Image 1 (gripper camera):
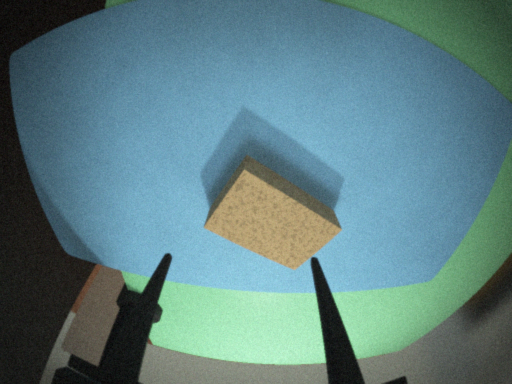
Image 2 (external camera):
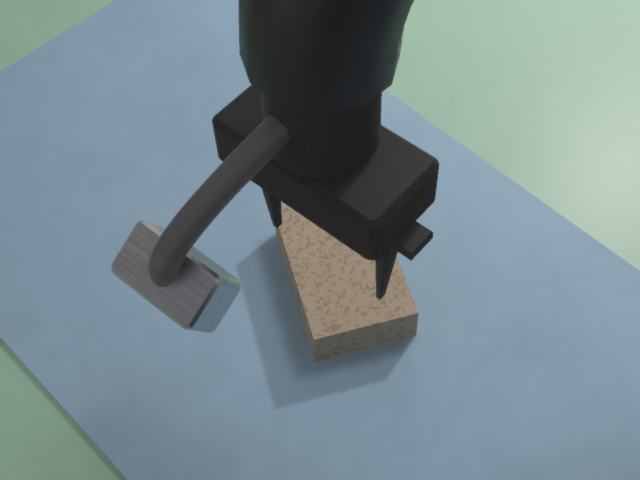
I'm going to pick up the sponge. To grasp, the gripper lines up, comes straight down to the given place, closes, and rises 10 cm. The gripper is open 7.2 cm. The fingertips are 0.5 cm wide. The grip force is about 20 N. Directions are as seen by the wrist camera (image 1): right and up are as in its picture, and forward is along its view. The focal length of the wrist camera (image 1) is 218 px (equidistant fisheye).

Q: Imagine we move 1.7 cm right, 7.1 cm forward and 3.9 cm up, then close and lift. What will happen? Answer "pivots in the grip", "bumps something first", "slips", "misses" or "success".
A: slips
